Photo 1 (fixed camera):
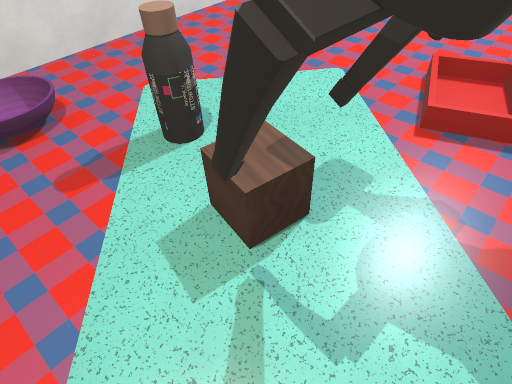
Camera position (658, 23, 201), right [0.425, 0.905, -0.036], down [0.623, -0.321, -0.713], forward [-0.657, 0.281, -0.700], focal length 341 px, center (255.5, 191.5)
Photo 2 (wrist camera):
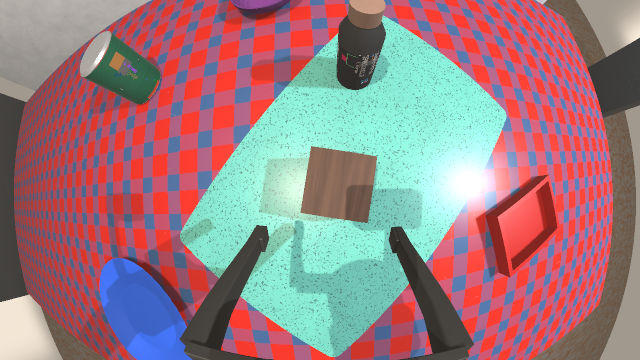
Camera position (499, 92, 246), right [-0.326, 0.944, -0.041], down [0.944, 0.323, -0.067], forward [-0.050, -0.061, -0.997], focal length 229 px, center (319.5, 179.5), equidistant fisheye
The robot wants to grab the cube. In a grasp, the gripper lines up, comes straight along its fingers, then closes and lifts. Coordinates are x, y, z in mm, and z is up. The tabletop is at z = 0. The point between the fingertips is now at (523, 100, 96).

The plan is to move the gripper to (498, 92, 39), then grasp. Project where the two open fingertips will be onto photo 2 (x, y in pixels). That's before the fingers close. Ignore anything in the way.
(284, 193) and (374, 193)

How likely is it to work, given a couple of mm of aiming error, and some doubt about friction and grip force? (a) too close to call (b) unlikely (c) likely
c
